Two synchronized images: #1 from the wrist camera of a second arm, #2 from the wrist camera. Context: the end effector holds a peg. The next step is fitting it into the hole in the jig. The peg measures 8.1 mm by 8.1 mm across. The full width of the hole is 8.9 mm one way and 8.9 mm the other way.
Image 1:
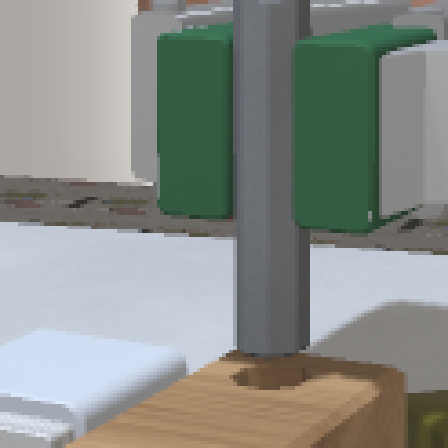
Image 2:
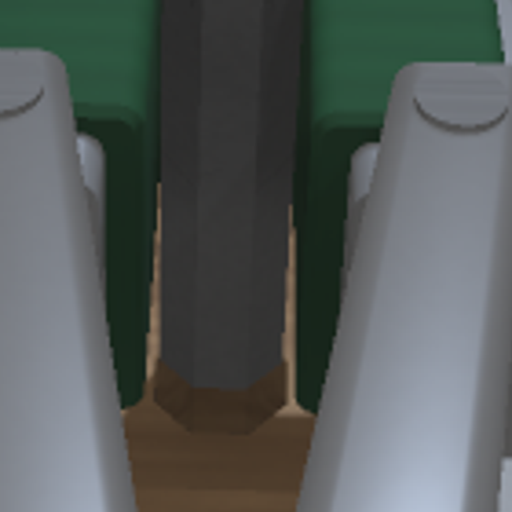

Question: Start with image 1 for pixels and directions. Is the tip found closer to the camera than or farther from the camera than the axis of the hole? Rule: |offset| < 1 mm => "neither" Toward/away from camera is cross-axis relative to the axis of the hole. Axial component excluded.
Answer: neither

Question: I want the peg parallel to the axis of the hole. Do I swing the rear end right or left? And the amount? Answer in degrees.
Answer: 0°

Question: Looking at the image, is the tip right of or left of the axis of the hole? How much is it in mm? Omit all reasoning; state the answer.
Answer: right, 0.1 mm

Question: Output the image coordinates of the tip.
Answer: (271, 348)

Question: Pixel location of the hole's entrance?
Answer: (271, 376)

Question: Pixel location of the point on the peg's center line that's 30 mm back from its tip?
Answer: (271, 93)

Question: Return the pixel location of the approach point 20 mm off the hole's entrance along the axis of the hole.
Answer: (271, 207)

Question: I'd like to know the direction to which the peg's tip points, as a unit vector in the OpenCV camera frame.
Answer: [0.00, 1.00, 0.05]

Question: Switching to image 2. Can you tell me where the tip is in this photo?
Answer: (221, 345)

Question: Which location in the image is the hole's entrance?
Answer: (220, 379)

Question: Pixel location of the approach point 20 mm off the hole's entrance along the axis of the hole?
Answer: (228, 156)

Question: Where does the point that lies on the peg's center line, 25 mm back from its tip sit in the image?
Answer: (230, 53)

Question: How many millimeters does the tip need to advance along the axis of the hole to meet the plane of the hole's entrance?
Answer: 3.3 mm

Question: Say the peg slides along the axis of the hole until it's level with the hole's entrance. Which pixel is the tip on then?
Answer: (220, 380)

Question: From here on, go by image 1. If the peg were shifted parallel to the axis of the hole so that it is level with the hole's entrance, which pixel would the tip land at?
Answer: (272, 376)
